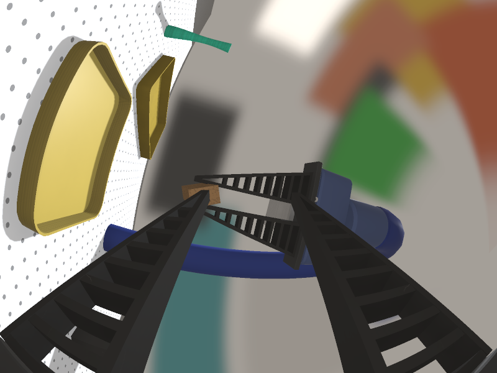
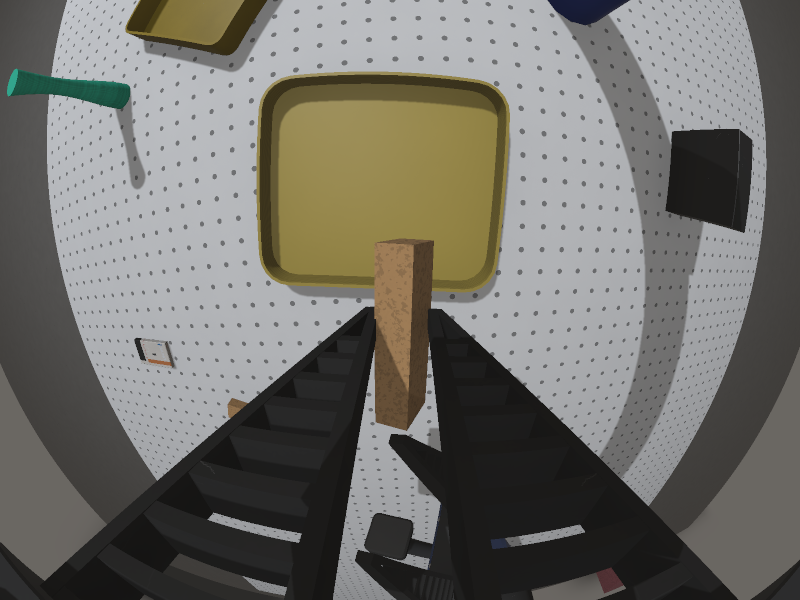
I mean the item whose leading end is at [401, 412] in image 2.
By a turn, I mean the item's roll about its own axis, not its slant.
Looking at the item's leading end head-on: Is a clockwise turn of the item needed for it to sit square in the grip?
yes

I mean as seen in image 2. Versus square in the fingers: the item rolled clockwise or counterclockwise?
clockwise

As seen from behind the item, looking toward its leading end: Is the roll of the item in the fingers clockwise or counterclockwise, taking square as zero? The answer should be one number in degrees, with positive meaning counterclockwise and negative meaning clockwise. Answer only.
-21

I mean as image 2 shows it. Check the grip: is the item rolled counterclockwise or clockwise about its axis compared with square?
clockwise
